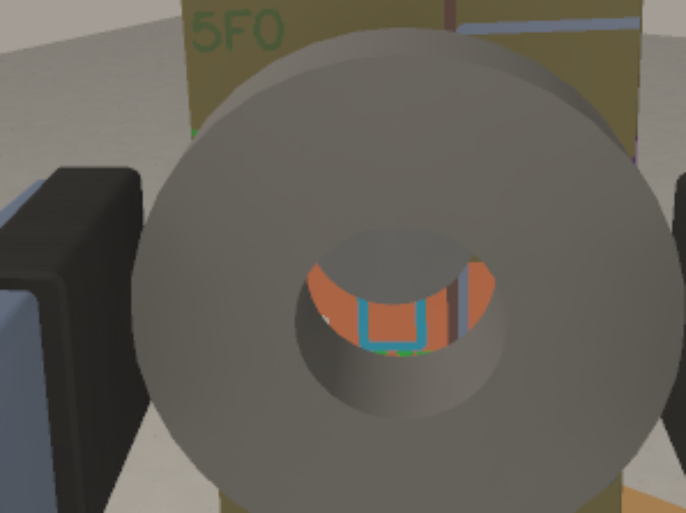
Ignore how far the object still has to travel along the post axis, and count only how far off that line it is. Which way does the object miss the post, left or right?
right

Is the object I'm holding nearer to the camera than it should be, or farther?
It's farther than it should be.
